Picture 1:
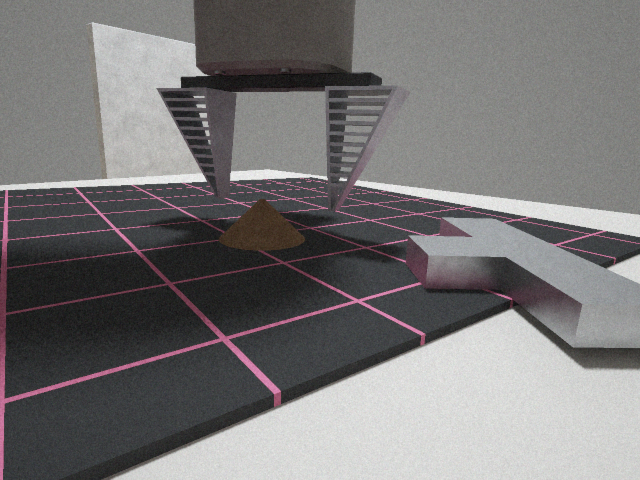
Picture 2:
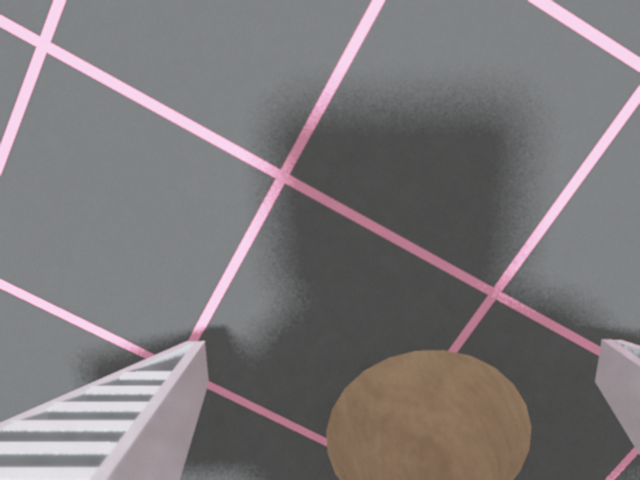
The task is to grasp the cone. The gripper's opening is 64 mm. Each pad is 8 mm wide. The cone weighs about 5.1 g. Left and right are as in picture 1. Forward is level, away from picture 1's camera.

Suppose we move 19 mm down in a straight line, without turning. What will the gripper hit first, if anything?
The table
